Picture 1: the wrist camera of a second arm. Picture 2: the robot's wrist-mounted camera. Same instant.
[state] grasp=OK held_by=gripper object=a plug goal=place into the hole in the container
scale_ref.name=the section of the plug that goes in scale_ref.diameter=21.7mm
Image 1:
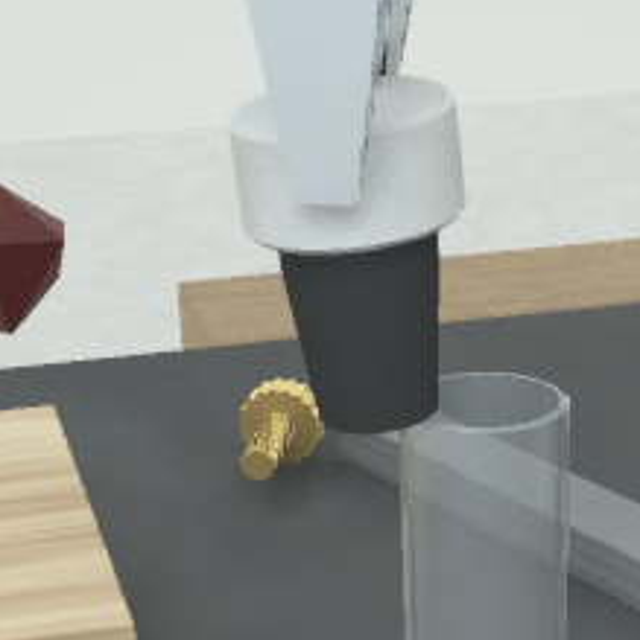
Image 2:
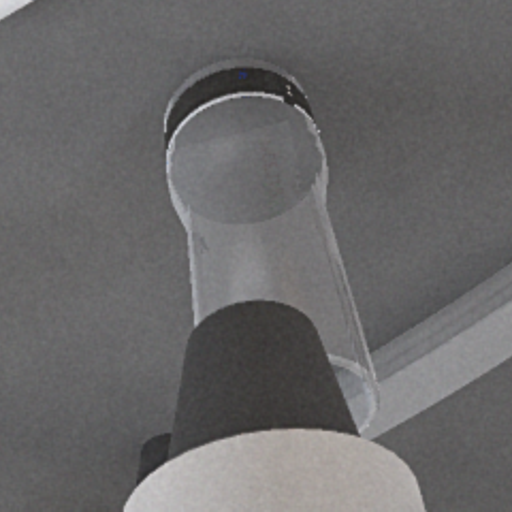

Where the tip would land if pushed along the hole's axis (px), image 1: (378, 416)
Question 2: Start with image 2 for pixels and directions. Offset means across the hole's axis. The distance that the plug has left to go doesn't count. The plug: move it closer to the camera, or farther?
Farther
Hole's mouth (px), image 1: (484, 400)
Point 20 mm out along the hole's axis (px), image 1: (483, 266)
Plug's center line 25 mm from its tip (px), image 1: (357, 241)
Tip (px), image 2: (252, 350)
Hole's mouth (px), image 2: (292, 414)
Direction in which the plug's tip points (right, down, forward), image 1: [0.10, 0.88, 0.46]
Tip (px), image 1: (378, 410)
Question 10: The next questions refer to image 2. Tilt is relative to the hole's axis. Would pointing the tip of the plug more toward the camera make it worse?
No
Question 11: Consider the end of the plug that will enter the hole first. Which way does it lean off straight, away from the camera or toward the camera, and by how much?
Away from the camera, 5°
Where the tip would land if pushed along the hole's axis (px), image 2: (252, 345)
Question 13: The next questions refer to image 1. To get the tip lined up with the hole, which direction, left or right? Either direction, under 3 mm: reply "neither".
Right
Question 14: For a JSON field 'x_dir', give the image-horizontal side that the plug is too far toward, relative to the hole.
left
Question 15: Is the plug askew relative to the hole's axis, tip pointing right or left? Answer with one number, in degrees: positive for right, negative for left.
5
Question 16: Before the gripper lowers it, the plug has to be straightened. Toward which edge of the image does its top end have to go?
Right
